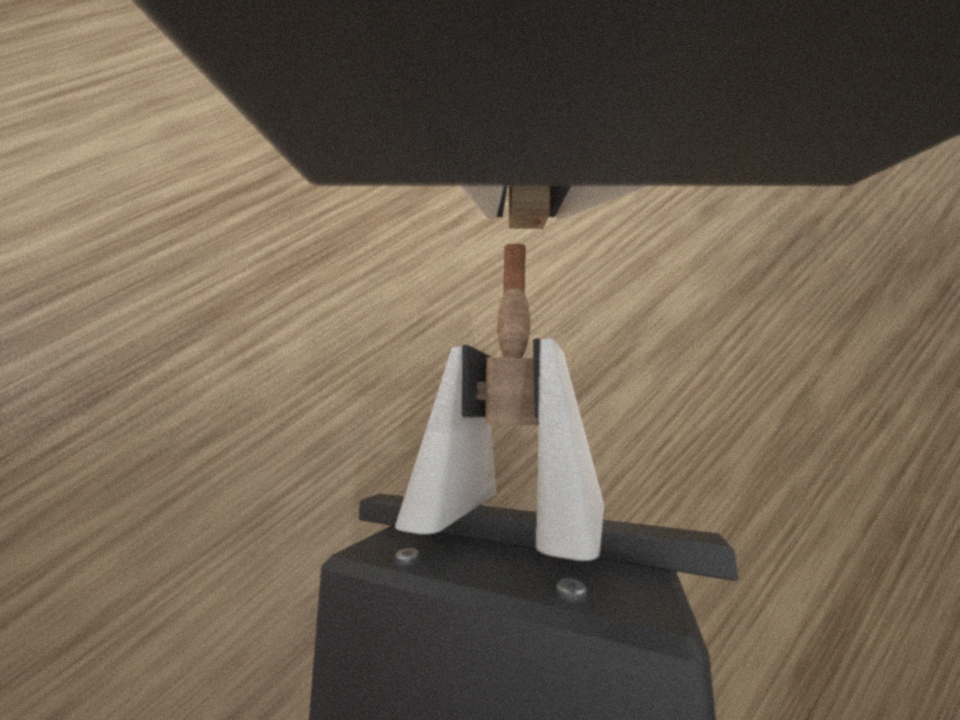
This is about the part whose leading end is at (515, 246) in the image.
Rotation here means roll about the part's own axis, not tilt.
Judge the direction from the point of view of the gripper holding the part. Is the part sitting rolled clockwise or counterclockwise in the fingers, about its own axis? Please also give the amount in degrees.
20° clockwise

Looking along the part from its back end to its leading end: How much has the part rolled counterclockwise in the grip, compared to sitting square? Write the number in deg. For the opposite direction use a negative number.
-20

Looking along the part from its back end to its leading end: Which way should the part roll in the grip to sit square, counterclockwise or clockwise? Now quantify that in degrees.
20° counterclockwise

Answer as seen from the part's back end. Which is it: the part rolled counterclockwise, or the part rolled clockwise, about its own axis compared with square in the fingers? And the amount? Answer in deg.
20° clockwise
